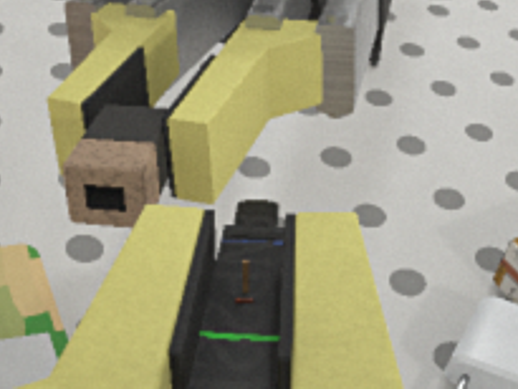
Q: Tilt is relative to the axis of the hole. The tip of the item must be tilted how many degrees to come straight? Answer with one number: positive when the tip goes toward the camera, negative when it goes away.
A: +2°
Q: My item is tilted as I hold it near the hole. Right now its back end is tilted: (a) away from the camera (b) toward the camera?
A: b
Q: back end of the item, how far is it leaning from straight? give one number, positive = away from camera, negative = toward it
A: -2°
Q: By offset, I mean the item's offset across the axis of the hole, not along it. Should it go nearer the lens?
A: No
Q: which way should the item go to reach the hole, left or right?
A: left
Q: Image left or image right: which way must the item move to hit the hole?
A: Image left
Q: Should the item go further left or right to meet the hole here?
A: left
